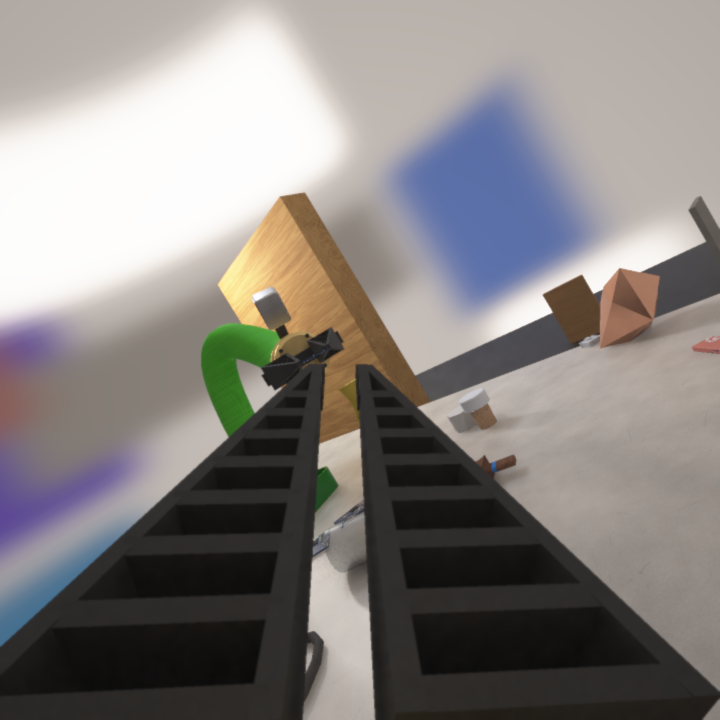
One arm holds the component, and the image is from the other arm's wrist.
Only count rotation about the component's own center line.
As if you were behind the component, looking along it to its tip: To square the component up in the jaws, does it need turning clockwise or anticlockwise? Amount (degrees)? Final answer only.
clockwise, 3.2 deg
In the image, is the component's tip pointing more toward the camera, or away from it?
toward
